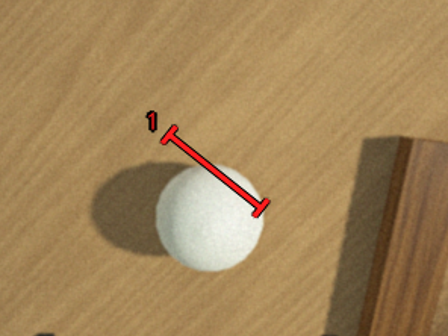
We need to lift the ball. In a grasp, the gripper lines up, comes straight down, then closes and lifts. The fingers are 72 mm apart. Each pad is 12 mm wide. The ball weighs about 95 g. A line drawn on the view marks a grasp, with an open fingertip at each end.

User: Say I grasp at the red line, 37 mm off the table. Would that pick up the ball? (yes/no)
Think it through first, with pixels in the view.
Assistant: Open fingertips: [169, 134] and [260, 208]
Way in: a finger hits the ball at [256, 221].
Answer: no
